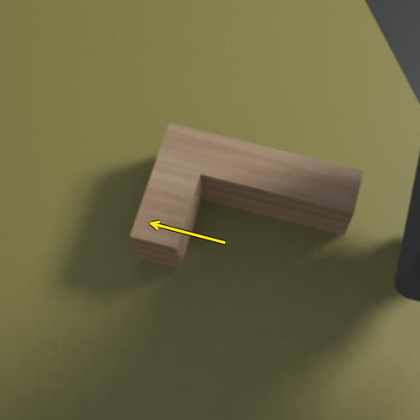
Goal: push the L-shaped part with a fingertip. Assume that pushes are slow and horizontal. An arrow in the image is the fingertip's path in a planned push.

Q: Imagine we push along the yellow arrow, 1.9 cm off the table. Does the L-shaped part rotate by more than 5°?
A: Yes
